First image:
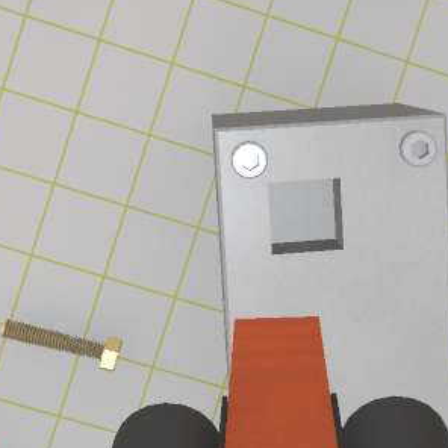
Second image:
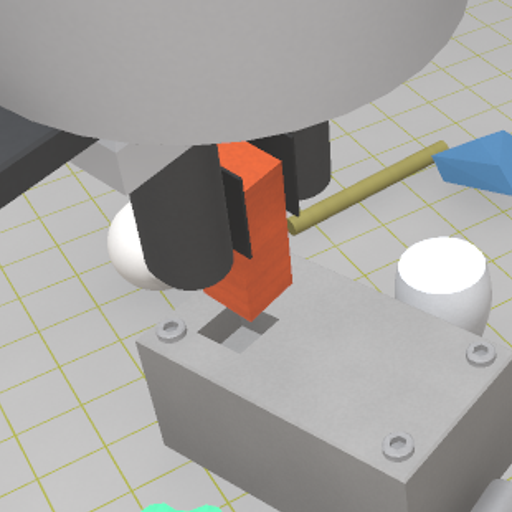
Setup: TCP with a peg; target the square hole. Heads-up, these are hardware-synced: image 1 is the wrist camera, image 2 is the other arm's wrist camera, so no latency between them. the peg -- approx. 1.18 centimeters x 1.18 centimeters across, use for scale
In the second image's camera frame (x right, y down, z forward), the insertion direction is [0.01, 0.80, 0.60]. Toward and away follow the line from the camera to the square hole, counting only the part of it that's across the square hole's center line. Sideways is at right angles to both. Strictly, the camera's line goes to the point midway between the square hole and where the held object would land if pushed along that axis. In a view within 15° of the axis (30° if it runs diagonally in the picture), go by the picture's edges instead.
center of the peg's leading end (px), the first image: x=277, y=356
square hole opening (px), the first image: x=306, y=216
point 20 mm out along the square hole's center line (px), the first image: x=324, y=243
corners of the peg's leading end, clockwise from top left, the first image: x=234, y=318, x=318, y=316, x=320, y=392, x=237, y=394
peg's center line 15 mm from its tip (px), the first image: x=280, y=419
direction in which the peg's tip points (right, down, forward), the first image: [0.01, -0.21, 0.98]
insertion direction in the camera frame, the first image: [-0.07, -0.06, 1.00]
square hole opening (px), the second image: x=238, y=325
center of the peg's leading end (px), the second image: x=248, y=287
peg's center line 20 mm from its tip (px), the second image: x=238, y=216
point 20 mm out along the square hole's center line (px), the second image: x=223, y=254
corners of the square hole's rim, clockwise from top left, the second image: x=196, y=332, x=236, y=298, x=279, y=319, x=240, y=354
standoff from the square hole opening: 23.8 mm
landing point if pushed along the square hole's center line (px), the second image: x=265, y=375
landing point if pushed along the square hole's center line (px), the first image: x=264, y=304

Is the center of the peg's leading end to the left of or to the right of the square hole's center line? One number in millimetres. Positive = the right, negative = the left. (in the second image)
3.4

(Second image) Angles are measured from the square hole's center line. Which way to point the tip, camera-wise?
Toward the camera.

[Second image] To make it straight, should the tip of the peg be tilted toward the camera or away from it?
The tip should be tilted 10° toward the camera.

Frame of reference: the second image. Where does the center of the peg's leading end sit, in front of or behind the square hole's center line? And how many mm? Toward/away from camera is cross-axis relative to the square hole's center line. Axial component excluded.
16.3 mm in front

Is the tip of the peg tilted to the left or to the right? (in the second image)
The tip is tilted to the left.

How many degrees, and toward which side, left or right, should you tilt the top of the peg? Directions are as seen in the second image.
2 degrees, left

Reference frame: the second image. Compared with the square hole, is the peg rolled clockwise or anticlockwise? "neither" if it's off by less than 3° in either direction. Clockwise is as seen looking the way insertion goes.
neither

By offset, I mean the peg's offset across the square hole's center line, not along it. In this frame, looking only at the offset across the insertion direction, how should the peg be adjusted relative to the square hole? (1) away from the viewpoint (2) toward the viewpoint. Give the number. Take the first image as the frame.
2

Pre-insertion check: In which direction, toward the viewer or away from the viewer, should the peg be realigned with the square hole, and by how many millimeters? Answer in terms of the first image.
Toward the viewer, 11.1 mm
